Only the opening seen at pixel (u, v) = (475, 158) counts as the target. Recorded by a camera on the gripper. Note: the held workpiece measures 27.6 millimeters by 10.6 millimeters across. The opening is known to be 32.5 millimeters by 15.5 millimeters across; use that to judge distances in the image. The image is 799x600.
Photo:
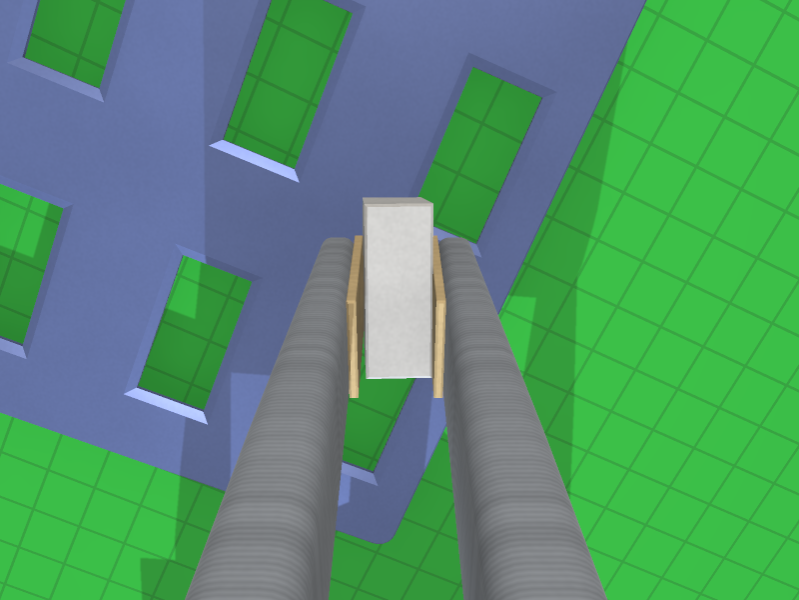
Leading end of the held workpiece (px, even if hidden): [391, 272]
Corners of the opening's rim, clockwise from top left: [473, 66], [544, 97], [477, 245], [409, 217]
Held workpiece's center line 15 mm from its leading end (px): [396, 285]
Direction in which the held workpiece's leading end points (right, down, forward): [-0.06, -0.18, 0.98]
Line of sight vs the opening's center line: 9 deg
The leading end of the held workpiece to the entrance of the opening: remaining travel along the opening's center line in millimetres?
Hard to tell when looking along the axis: about 8 to 25 mm. A side view would help.
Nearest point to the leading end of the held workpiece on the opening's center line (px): [489, 168]
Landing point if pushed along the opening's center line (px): [390, 251]
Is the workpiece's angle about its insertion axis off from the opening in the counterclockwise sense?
Yes.
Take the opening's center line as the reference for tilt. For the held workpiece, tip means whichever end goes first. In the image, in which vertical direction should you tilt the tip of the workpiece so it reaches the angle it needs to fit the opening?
Up
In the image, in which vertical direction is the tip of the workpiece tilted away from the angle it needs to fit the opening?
Down
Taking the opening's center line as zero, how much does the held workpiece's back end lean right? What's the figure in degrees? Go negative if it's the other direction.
2
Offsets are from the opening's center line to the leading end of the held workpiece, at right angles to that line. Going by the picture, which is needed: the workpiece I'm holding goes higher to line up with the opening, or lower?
higher
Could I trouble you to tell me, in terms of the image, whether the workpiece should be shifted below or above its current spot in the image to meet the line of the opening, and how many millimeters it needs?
Above, 19.1 mm
